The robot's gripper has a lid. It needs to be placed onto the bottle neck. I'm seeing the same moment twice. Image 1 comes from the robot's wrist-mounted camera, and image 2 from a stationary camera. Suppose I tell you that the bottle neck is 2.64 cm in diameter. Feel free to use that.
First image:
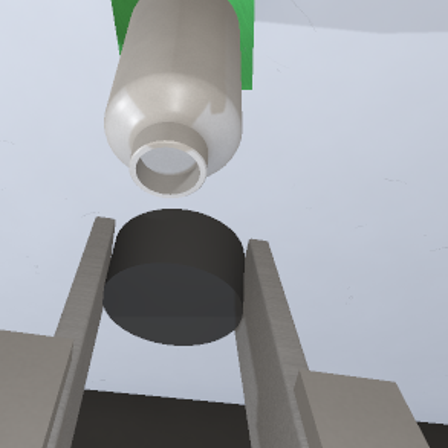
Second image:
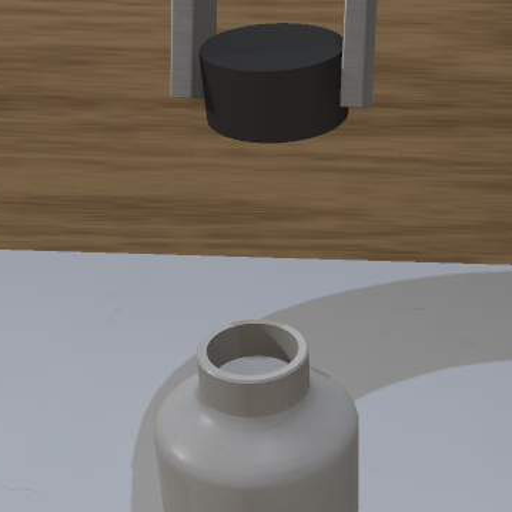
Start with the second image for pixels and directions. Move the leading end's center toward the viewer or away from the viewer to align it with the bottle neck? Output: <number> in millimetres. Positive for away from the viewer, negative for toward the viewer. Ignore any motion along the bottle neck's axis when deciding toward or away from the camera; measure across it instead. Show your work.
The second image: leading end at [278, 115], bottle neck at [252, 348]
The first image: leading end at [179, 253], bottle neck at [167, 171]
Let g be the gap along the axis, d the offset away from the second image's camera, and s the offset to the right in the second image
s ≈ 8.5 mm
In the second image it looks 52.1 mm out along the axis: 0.82 g + 0.57 d - 0.01 s = 52.1
In the first image it looks 19.5 mm out along the axis: 0.68 g - 0.72 d - 0.12 s = 19.5
Solving: g = 50.4 mm, d = 19.1 mm
Answer: -19.1

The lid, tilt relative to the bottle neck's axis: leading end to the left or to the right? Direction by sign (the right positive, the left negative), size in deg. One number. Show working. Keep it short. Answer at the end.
Leading end at [278, 115]
10 mm back along its center line: [274, 72]
If it were straight, that would be at [276, 72]
The difference has a component of 1.8 px to the left
At about 4.56 px/mm, that's 1.8 / 4.56 = 0.4 mm
Its tail end leans asin(0.4 / 10) = 2° that way, so its leading end points to the right
Answer: +2
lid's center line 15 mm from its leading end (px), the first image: [172, 304]
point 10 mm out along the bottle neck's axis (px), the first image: [165, 192]
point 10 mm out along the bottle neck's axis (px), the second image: [250, 312]
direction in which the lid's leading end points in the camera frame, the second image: [0.02, 0.83, 0.55]
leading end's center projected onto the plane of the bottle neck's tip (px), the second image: [285, 303]
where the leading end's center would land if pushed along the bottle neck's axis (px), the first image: [190, 126]
